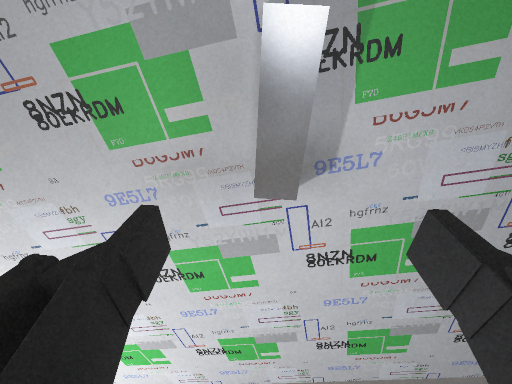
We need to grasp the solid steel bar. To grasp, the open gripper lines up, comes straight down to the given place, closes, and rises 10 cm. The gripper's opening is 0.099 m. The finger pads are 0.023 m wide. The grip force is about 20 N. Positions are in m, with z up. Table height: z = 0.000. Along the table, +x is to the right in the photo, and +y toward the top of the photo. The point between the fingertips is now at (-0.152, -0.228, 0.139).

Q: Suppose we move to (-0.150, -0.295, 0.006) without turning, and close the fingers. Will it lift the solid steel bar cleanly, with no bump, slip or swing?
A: No.
